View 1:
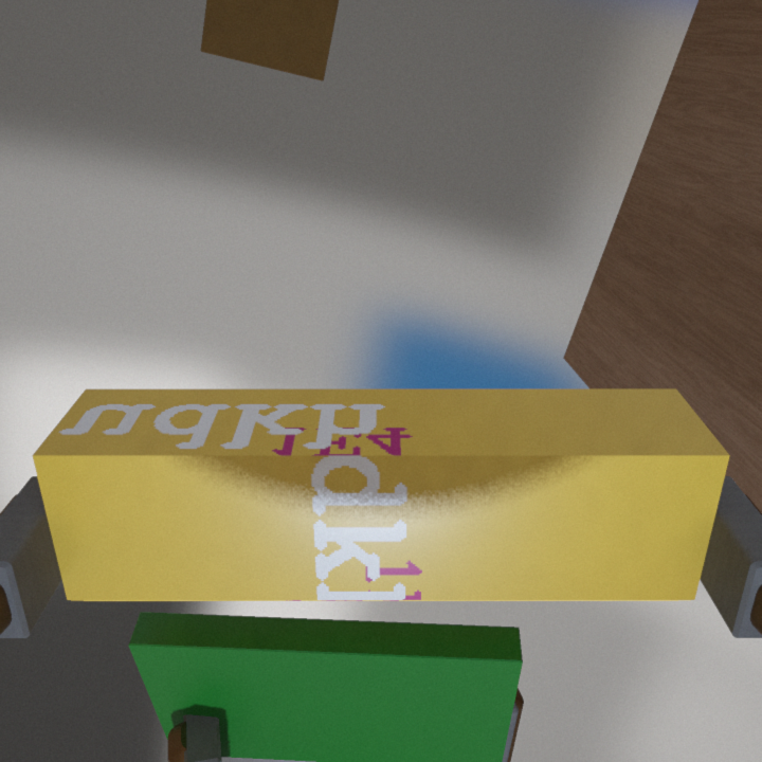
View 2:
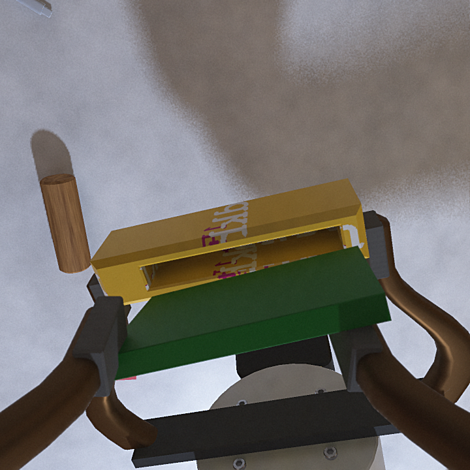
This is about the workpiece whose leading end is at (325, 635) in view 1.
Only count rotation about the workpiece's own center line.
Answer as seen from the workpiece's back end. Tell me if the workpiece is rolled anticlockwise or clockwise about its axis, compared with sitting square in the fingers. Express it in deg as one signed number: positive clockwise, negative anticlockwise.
-16
